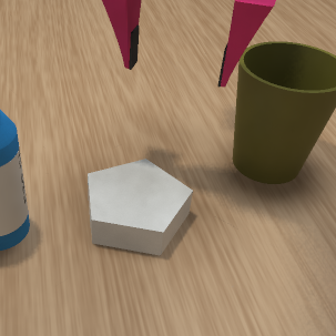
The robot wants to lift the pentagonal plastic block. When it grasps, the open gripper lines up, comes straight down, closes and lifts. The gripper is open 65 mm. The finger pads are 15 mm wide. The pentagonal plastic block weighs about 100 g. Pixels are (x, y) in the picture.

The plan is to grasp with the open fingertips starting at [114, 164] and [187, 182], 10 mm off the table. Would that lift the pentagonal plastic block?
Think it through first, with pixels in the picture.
Way in: clear.
The fingers overlap it by 15 mm from their tips.
They meet a corner or a slope.
That's too steep for friction to hold.
Answer: No.
